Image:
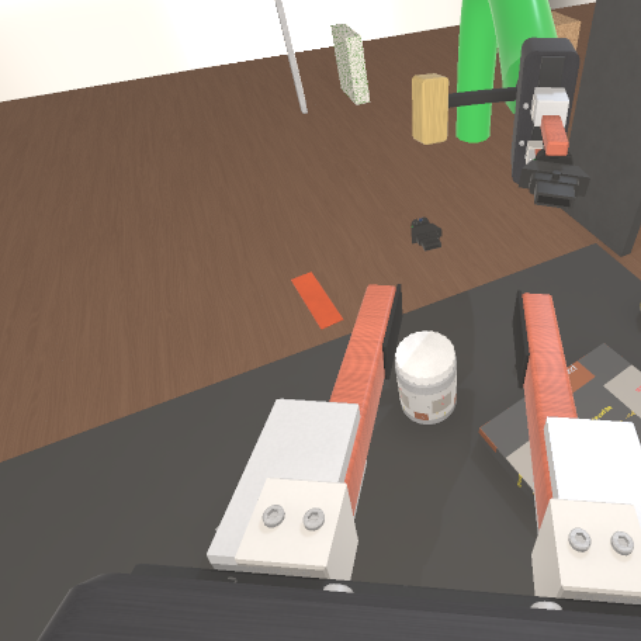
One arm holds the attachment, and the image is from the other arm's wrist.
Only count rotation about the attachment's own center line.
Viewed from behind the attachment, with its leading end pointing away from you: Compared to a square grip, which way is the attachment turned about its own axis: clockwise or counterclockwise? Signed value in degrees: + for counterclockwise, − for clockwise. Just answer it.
4.3

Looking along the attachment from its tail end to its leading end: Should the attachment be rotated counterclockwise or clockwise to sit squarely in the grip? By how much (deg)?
clockwise, 4.3°

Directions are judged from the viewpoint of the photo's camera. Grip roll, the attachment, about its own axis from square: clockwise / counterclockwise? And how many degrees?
clockwise, 4.3°
